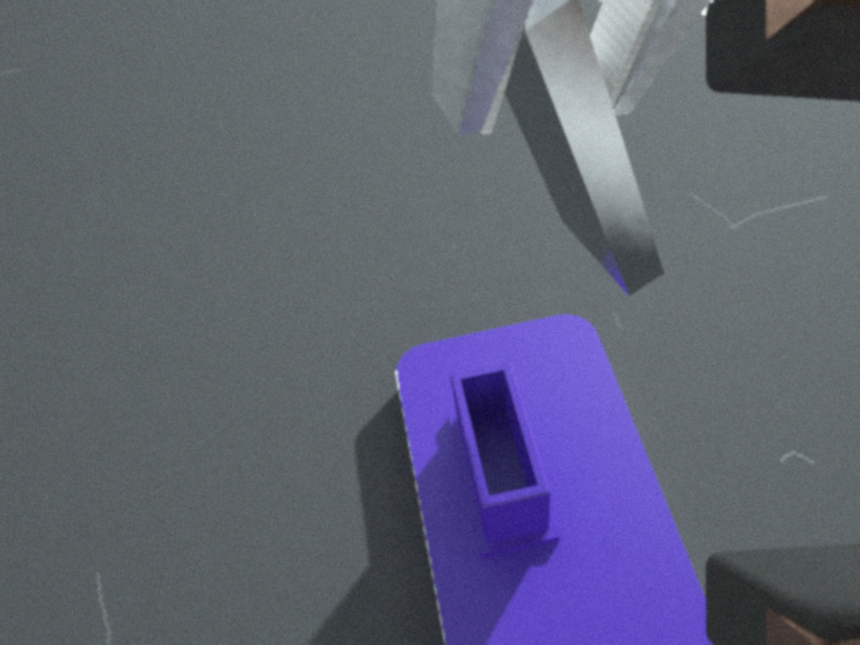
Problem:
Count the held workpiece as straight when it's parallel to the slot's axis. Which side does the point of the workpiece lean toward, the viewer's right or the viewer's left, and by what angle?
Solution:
The viewer's right, 18°
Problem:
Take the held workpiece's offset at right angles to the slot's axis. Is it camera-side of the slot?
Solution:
No.
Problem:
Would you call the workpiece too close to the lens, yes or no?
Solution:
No
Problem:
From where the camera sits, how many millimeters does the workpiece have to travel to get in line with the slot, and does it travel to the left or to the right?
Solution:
22.2 mm, to the left
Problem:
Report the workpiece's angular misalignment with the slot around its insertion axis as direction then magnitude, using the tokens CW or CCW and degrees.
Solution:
CCW 13
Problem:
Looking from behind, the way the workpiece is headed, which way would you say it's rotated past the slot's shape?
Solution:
Counterclockwise.
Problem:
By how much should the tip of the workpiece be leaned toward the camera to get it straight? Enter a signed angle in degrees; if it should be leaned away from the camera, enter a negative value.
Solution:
4°
